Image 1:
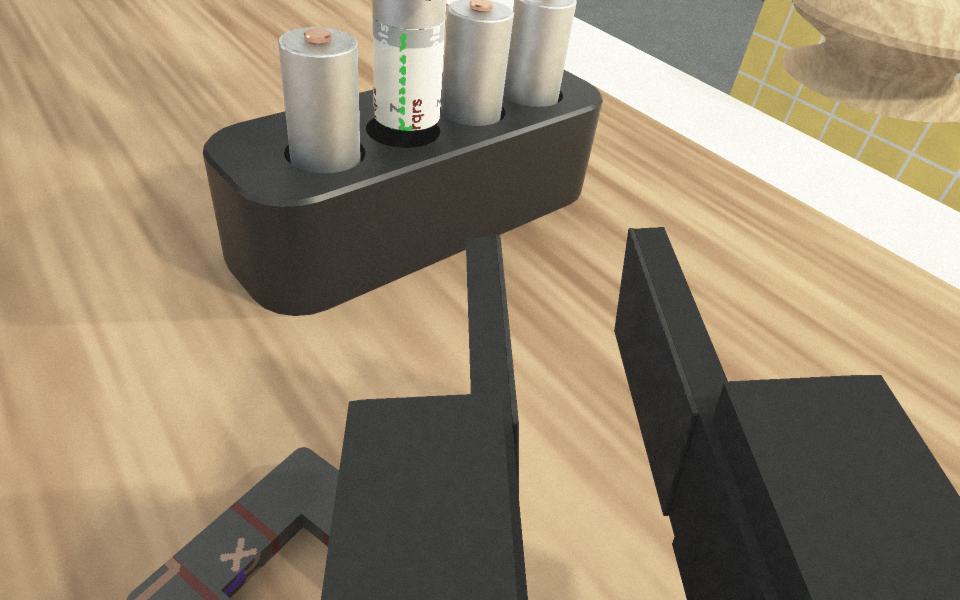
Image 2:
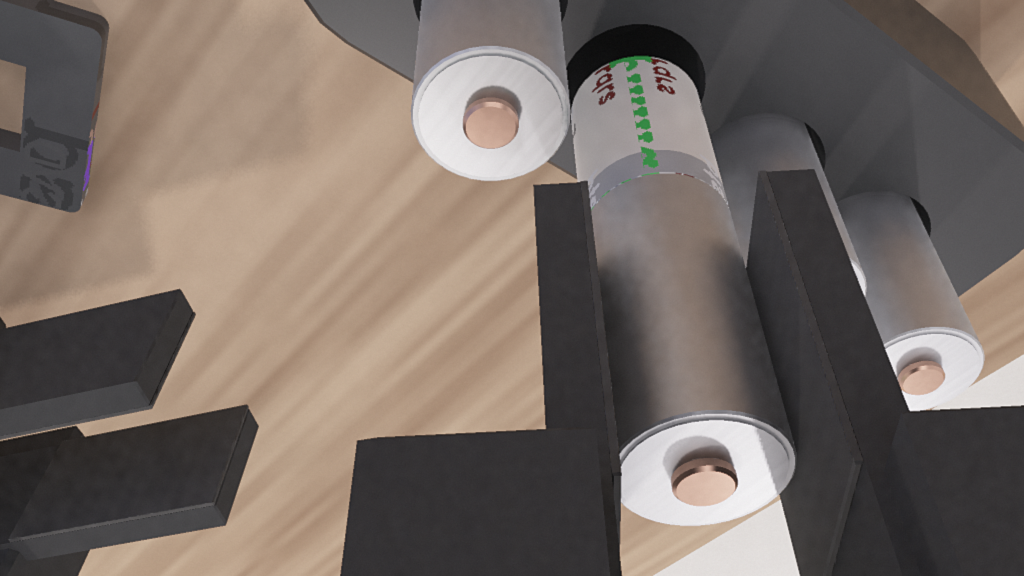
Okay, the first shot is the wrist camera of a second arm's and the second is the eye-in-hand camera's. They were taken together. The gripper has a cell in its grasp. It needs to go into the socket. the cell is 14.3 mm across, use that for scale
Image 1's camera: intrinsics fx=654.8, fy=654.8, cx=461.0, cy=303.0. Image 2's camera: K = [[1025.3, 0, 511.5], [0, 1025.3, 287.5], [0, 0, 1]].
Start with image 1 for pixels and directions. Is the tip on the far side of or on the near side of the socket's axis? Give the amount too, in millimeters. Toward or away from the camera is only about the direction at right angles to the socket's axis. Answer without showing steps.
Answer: near side, 0.3 mm
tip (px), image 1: [406, 116]
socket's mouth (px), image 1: [403, 129]
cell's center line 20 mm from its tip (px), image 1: [408, 22]
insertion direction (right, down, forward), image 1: [-0.08, 0.74, 0.67]
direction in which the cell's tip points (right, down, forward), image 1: [-0.08, 0.74, 0.66]
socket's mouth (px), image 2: [632, 89]
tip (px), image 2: [634, 111]
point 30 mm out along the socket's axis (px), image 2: [665, 266]
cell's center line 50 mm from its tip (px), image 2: [703, 475]
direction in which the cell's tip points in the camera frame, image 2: [-0.02, -0.68, 0.73]
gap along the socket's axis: 3.2 mm
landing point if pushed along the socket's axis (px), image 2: [631, 95]
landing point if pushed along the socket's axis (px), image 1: [406, 130]
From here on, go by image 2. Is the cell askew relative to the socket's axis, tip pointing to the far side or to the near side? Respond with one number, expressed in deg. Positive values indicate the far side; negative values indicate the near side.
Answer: 0
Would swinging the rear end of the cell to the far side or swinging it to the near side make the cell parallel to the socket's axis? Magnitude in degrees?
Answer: 0°
